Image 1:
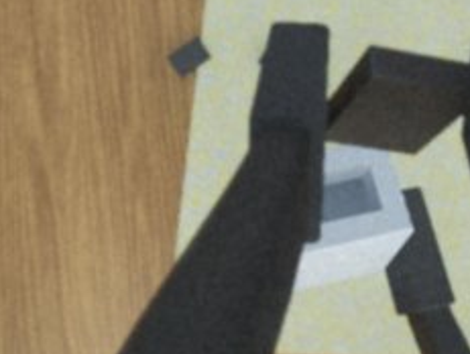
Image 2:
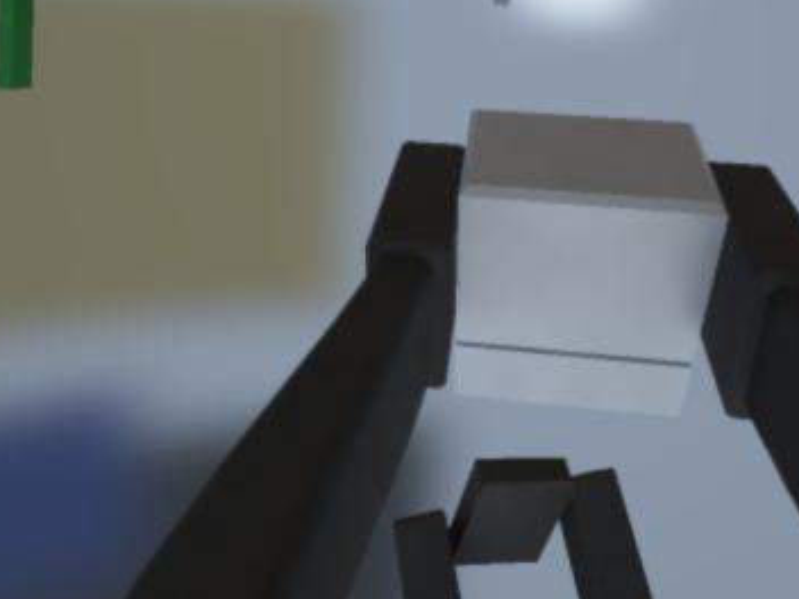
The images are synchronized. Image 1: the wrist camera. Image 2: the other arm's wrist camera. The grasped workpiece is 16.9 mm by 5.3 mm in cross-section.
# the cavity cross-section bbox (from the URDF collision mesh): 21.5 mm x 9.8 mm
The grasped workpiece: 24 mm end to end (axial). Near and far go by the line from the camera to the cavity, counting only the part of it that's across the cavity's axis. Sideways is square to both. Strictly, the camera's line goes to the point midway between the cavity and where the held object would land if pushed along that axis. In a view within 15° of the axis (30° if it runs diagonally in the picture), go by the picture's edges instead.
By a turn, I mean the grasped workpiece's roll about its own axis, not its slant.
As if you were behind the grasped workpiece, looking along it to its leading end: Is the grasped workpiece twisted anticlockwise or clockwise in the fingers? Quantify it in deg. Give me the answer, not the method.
2° anticlockwise
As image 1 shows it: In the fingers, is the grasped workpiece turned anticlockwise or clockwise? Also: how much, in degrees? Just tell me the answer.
2° anticlockwise
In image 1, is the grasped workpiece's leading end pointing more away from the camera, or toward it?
Away
